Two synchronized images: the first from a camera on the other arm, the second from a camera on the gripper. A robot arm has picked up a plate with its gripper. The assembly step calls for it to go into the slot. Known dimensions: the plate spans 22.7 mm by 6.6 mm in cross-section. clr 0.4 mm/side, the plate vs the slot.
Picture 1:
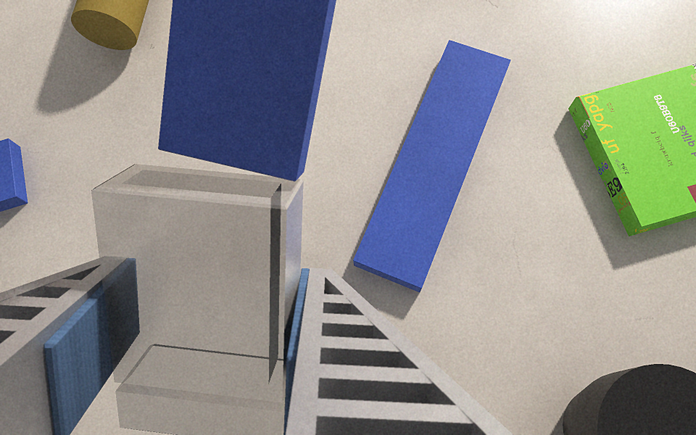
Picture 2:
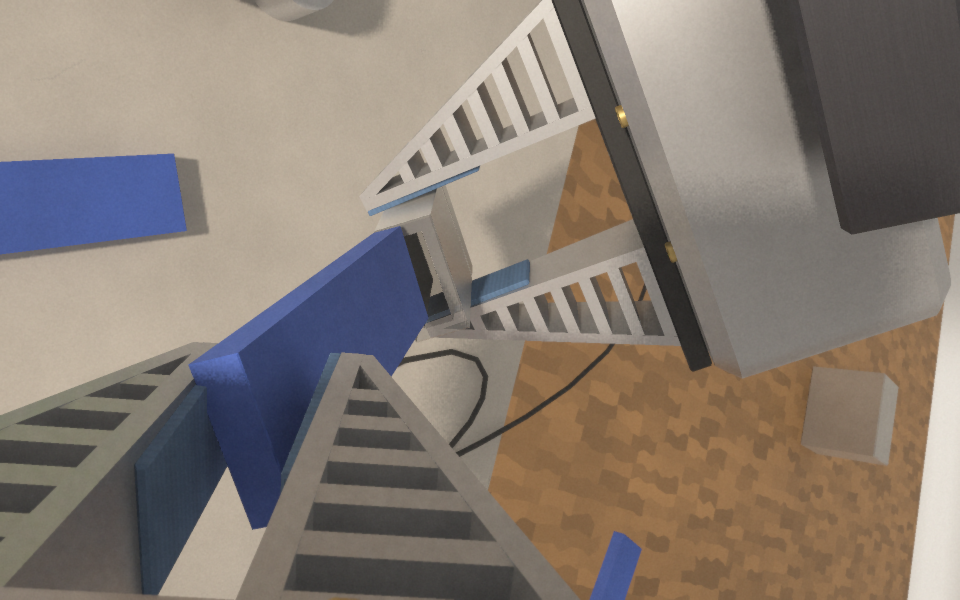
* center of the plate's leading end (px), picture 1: (233, 161)
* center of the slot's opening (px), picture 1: (203, 183)
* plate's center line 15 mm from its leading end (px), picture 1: (246, 69)
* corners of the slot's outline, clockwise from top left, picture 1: (121, 183), (143, 169), (281, 182), (270, 197)
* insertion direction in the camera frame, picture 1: [-0.06, 0.93, 0.37]
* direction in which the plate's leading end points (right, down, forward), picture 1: [-0.20, 0.93, 0.31]
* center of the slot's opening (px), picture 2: (423, 281)
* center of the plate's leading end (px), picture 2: (401, 275)
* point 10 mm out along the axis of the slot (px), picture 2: (419, 296)
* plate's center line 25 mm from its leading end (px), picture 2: (374, 305)
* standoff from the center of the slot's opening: 3 mm
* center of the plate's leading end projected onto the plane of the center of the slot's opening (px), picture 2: (402, 271)
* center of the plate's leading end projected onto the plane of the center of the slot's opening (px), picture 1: (233, 178)
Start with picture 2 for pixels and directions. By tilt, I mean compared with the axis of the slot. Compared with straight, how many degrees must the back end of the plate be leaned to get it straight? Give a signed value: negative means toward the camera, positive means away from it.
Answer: +4°
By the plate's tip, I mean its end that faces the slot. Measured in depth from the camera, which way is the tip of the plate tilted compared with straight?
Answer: Away from the camera
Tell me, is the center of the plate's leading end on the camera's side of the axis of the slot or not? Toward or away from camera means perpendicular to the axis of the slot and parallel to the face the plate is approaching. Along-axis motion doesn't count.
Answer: yes
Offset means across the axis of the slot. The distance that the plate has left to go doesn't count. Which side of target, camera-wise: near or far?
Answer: Near.
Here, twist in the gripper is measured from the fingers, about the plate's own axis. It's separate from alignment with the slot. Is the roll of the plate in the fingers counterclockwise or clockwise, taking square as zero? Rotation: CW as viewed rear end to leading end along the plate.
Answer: counterclockwise
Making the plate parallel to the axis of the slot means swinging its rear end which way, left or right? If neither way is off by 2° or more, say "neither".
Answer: right
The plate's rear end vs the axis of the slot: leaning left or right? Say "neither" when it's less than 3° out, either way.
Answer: left
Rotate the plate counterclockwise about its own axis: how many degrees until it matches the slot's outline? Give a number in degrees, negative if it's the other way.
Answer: 1
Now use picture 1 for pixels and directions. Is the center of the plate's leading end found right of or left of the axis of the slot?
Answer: right
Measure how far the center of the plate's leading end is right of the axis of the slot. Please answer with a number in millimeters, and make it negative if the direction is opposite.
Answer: 5
